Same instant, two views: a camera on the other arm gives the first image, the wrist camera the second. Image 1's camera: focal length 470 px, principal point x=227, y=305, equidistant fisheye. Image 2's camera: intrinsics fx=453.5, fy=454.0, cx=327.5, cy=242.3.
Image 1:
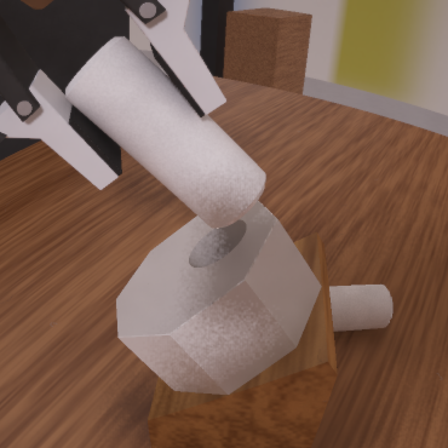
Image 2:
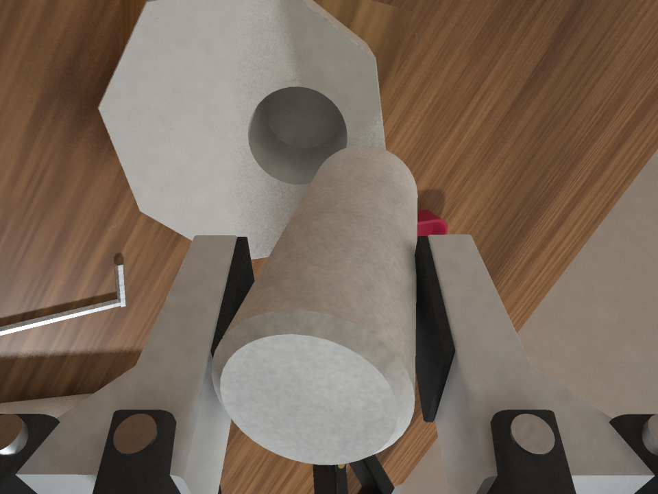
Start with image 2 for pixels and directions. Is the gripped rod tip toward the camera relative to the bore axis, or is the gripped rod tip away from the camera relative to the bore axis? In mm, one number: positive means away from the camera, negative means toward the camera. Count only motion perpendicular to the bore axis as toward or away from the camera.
10.7
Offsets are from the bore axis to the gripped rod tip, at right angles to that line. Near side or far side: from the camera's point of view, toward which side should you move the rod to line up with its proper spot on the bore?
Near side
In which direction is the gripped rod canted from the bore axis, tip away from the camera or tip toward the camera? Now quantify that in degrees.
0 degrees
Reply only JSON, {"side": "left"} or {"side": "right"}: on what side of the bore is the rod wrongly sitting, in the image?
{"side": "right"}
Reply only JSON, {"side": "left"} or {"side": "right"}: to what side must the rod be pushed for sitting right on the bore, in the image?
{"side": "left"}
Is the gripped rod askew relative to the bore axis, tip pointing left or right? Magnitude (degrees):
Right, 10 degrees
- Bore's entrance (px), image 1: x=217, y=242
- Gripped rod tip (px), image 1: x=240, y=202
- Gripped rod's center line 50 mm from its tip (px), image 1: x=135, y=103
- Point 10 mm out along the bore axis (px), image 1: x=202, y=224
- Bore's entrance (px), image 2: x=297, y=138
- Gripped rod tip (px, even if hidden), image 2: x=364, y=194
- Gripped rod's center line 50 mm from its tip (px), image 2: x=332, y=310
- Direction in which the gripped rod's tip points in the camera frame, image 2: [0.18, -0.48, 0.86]
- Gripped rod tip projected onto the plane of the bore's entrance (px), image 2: x=361, y=175
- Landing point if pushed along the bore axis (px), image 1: x=260, y=230
